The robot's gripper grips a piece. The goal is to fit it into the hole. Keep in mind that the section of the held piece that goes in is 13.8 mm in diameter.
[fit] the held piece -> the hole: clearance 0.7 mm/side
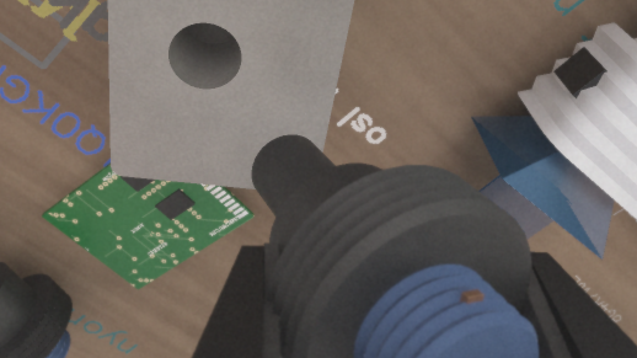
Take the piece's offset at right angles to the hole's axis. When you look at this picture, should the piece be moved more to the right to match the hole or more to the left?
left

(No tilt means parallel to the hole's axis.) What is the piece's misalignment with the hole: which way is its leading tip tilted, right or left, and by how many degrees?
Left, 21 degrees

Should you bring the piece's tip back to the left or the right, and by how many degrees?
The right, 21°

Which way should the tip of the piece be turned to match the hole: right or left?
Right

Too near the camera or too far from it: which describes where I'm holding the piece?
Too far from it.

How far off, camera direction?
11 mm too far from the camera.

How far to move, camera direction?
11 mm toward the camera.

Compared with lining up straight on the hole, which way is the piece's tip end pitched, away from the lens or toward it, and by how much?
Away from the lens, 9°

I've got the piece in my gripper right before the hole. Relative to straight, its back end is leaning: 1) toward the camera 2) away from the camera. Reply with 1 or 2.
1
